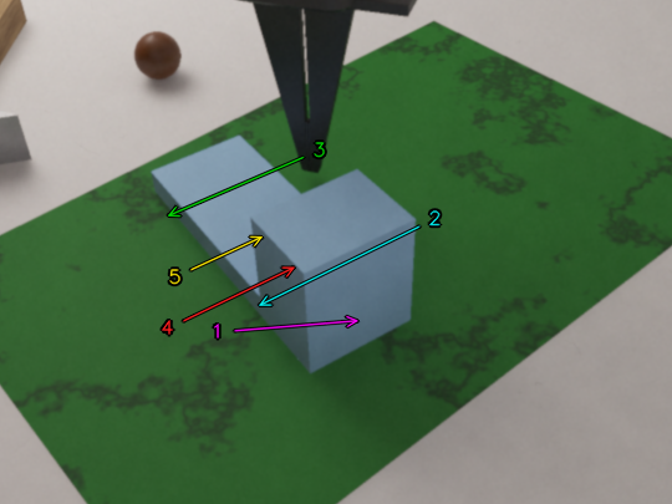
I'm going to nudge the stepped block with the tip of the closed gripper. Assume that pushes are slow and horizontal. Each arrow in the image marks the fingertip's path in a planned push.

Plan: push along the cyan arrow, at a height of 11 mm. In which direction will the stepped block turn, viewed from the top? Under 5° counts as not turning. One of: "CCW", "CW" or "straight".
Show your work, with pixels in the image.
The push goes from (419, 226) to (260, 304).
In the image, it goes mostly left.
The center of mass is at (298, 248). Projected to the push's height, it's at (300, 265).
The push's line passes below the center of mass.
Pushing left, below the center of mass, turns it clockwise.
Answer: CW
